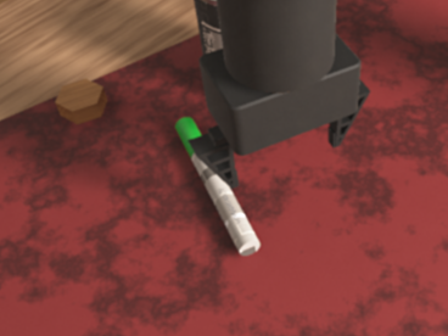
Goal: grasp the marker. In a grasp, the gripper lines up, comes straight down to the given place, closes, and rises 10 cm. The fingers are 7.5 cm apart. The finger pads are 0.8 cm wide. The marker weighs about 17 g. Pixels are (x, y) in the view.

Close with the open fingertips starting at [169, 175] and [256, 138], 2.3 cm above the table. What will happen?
The fingers miss it, and close on air.
